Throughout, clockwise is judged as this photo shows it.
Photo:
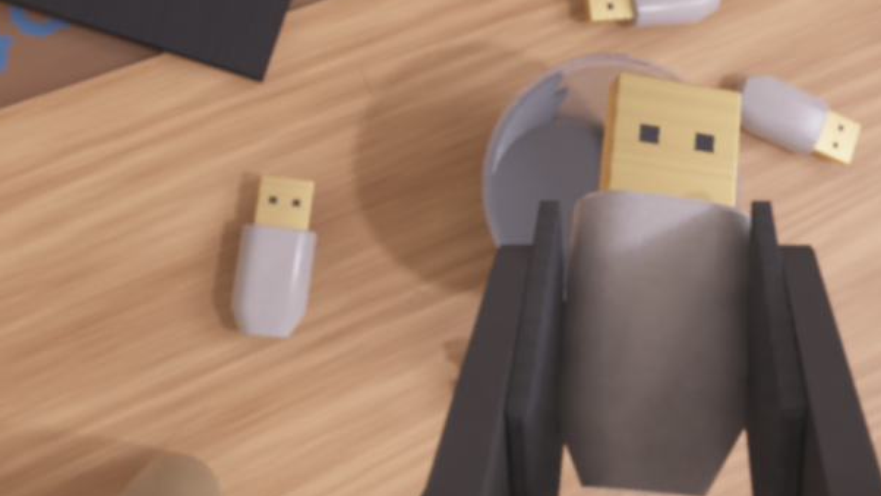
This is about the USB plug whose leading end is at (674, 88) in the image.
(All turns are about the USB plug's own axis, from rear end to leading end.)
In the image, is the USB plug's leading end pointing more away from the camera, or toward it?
Away
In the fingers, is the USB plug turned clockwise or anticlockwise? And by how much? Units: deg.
15 degrees clockwise
